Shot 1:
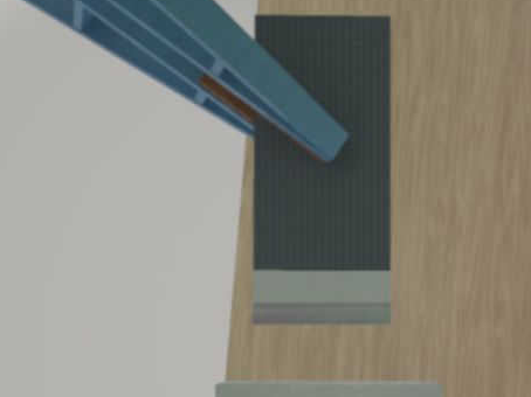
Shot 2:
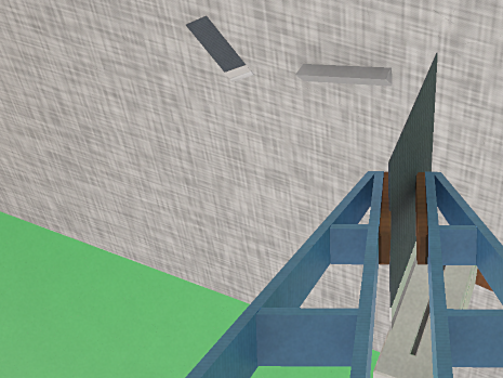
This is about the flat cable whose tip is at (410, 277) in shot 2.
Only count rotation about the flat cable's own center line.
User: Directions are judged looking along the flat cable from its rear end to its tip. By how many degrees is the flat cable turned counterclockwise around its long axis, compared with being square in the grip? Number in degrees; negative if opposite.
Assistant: -18
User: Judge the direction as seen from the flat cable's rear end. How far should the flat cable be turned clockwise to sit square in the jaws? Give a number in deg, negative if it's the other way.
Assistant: -18
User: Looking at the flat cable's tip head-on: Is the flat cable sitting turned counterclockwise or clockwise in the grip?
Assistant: counterclockwise
